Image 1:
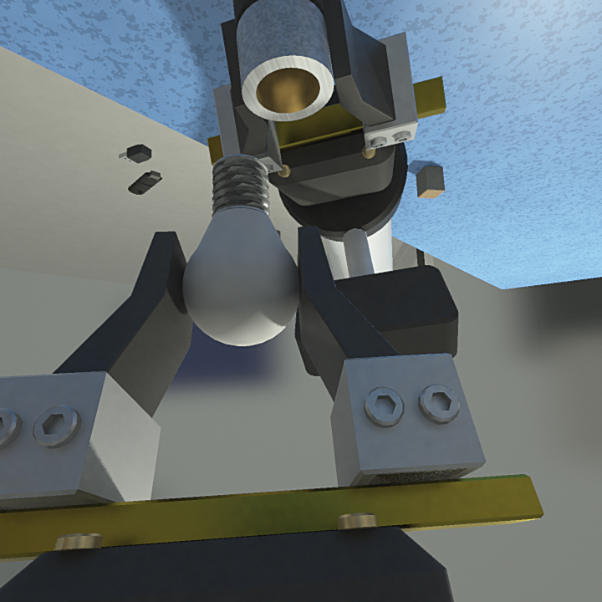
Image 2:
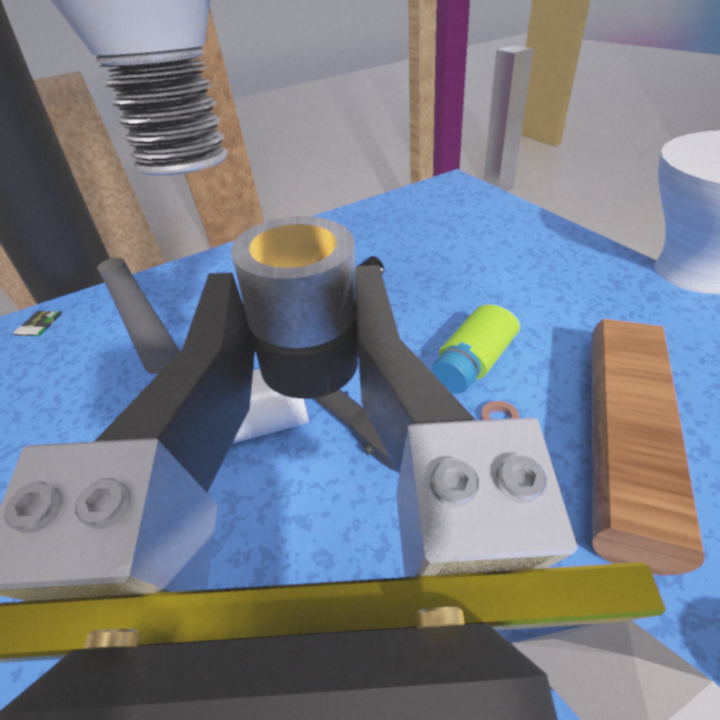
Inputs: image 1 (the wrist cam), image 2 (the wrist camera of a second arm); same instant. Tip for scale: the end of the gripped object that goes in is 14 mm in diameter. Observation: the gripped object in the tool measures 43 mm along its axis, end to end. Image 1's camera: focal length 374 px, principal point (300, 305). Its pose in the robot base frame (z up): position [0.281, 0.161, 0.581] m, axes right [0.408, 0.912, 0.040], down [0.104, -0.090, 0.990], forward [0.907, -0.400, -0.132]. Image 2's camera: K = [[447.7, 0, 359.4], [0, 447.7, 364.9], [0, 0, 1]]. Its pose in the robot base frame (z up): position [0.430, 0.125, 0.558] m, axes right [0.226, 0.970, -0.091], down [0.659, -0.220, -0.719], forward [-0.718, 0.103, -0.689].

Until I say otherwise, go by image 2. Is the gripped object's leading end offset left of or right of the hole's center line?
Left

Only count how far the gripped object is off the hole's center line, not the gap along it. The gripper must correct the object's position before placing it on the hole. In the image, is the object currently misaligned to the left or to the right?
To the left

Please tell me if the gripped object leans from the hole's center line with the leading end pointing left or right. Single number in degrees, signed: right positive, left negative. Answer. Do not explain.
1

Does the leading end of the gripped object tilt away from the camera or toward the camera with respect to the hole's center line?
Toward

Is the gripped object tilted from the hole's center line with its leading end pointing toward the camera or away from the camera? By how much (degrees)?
6° toward

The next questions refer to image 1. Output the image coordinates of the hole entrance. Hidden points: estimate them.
(288, 92)

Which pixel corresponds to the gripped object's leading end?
(240, 170)

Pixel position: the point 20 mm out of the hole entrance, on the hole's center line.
(297, 170)

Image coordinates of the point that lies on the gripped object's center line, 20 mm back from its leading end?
(242, 245)

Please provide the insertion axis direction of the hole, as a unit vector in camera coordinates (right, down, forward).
[-0.11, -0.98, 0.14]

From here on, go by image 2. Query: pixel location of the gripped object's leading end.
(182, 162)

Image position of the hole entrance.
(293, 244)

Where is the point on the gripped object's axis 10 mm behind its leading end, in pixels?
(160, 85)

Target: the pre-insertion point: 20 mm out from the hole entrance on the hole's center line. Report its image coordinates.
(276, 121)

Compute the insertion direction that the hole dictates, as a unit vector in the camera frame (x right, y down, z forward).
[0.02, 0.72, 0.70]

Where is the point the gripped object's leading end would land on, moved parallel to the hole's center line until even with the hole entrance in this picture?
(208, 253)

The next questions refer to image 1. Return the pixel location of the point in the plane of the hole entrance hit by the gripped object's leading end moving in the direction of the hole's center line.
(235, 113)
